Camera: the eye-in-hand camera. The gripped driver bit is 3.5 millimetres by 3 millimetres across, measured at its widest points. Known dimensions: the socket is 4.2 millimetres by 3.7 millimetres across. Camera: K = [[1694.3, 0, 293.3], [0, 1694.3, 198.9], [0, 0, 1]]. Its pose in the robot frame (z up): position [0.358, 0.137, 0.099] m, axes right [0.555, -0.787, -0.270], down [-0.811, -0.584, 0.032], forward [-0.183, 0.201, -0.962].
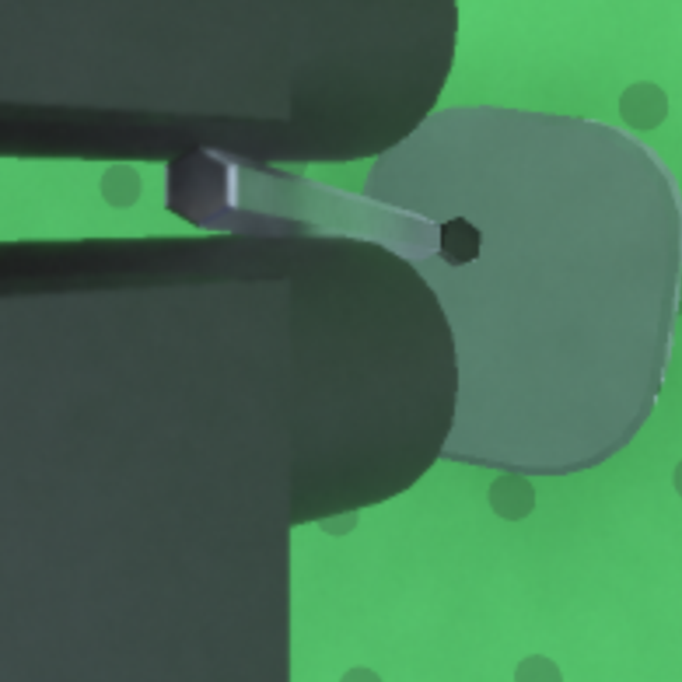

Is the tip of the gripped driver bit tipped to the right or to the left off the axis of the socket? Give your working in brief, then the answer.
Tip at (421, 238)
50 mm back along its center line: (258, 199)
If it were straight, that would be at (209, 296)
The difference has a component of 47.1 px to the right
At about 20.45 px/mm, that's 47.1 / 20.45 = 2.3 mm
Its tail end leans asin(2.3 / 50) = 3° that way, so its tip points to the left
Answer: left
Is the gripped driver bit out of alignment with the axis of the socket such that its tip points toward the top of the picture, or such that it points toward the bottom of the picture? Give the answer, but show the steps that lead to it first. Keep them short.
Tip at (421, 238)
50 mm back along its center line: (258, 199)
If it were straight, that would be at (209, 296)
The difference has a component of 96.7 px toward the top of the picture
At about 21.41 px/mm, that's 96.7 / 21.41 = 4.5 mm
Its tail end leans asin(4.5 / 50) = 5° that way, so its tip points toward the bottom of the picture
Answer: down
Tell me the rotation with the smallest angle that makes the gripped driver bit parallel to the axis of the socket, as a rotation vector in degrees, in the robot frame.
[1, -6, 0]
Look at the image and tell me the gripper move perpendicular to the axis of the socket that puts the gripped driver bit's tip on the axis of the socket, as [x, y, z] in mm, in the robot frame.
[-0.1, -1.3, 0.0]
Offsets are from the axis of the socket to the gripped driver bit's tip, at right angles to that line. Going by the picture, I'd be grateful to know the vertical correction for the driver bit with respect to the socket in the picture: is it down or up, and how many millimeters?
Down, 0.8 mm
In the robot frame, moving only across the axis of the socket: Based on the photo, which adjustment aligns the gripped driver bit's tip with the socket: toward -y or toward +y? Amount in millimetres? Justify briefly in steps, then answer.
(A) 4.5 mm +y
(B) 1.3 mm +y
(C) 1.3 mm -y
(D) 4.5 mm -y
Move to the right ≈ 1.0 mm, along [0.58, -0.82, 0.00]
Move toward the bottom of the picture ≈ 0.8 mm, along [-0.82, -0.58, 0.00]
y: 1.0 × -0.82 + 0.8 × -0.58 = -1.3 mm
Answer: C
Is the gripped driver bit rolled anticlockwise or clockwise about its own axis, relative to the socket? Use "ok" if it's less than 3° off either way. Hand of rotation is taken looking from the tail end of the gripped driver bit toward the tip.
anticlockwise
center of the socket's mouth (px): (457, 241)
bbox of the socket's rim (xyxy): [433, 217, 481, 266]
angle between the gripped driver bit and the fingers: 23°
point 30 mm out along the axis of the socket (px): (373, 268)
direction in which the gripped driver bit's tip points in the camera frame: [0.22, 0.06, 0.97]
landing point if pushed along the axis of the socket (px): (445, 231)
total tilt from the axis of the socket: 6°
